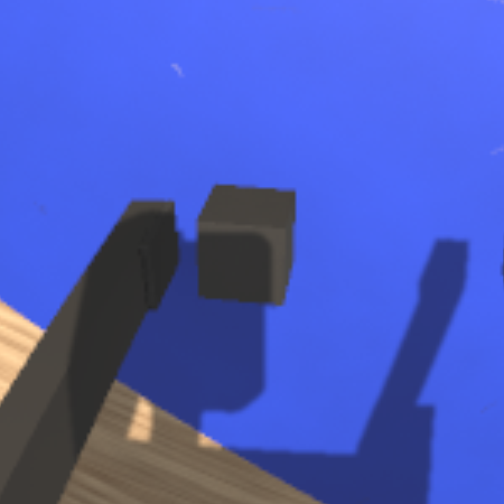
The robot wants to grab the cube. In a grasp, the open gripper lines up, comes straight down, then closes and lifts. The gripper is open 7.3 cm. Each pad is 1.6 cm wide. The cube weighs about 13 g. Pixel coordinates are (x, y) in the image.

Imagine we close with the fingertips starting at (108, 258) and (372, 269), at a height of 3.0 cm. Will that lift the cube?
No.
